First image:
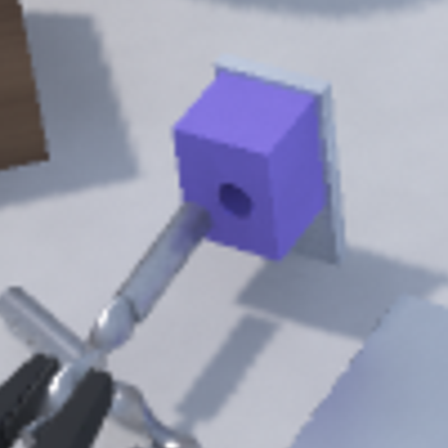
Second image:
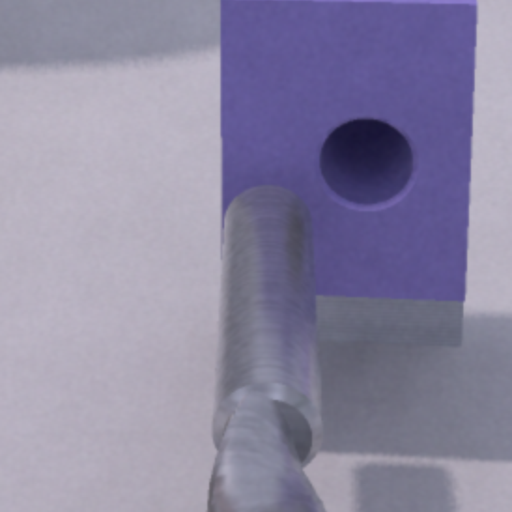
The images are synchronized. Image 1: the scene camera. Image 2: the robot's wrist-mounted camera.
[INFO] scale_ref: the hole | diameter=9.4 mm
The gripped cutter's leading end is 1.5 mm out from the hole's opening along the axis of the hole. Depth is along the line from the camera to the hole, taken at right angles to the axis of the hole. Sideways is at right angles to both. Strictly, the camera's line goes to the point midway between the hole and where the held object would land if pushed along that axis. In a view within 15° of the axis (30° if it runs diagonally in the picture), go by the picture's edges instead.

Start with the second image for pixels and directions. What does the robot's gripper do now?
Tilt the gripped cutter's back end 3° left, pivoting on its leading end. Move the gripped cutter 9.5 mm right and 6.2 mm toward the camera. Then guide it straight in.
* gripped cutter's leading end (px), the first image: x=197, y=214
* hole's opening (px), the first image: x=234, y=201
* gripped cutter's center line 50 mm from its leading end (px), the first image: x=94, y=355
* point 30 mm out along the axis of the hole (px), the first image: x=168, y=282
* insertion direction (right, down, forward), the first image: [0.46, -0.60, 0.65]
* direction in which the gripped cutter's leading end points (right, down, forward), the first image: [0.42, -0.62, 0.66]
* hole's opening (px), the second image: x=366, y=163
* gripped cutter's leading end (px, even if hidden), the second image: x=268, y=220
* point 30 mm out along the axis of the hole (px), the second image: x=369, y=323
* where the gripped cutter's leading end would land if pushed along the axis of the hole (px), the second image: x=269, y=213
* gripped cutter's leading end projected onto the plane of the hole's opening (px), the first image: x=200, y=210
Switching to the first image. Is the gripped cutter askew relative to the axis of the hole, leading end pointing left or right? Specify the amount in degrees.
left, 3°
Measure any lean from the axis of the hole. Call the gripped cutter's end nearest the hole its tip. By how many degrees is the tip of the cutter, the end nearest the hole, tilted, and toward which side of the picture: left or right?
3° to the left
